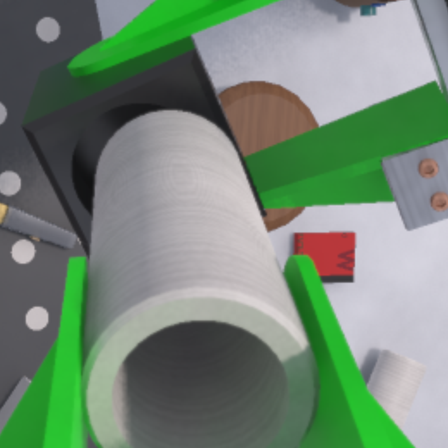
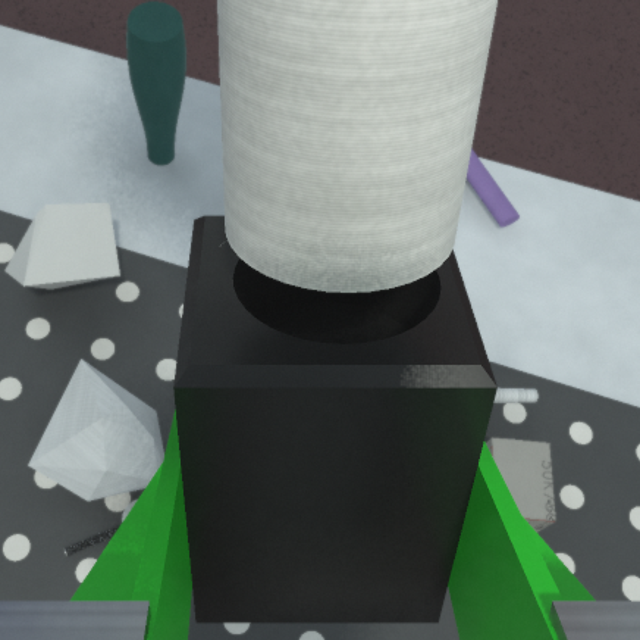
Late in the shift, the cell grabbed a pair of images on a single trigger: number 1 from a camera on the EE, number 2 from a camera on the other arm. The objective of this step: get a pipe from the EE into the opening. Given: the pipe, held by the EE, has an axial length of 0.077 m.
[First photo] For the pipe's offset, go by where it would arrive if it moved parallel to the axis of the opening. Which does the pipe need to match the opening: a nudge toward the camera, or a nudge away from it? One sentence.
It needs a nudge away from the camera.
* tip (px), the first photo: (168, 181)
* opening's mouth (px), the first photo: (140, 170)
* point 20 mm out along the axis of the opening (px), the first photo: (142, 204)
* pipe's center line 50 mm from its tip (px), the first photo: (185, 296)
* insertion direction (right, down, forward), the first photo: [0.01, -0.35, 0.94]
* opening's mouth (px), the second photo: (336, 277)
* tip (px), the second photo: (339, 224)
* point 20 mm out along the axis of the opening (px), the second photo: (345, 139)
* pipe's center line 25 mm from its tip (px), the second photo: (354, 11)
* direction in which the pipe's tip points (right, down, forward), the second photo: [0.00, 0.76, 0.65]
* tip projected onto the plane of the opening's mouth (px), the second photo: (334, 301)
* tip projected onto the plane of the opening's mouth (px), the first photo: (166, 162)

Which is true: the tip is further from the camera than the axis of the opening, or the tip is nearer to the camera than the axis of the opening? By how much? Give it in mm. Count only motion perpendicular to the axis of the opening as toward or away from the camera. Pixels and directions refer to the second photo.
nearer, 5 mm

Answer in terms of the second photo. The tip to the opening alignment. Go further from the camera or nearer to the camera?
further
